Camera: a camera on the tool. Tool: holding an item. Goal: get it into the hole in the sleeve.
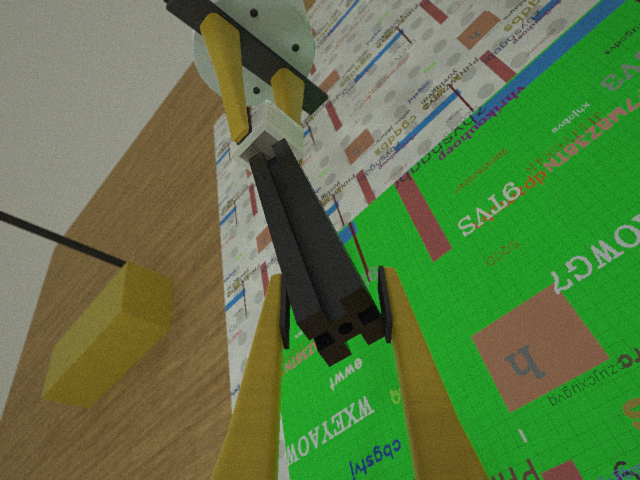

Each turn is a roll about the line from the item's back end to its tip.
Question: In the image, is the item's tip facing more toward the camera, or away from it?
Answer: Away
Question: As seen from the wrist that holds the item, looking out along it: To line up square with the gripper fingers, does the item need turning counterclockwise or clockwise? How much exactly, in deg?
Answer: 23° clockwise
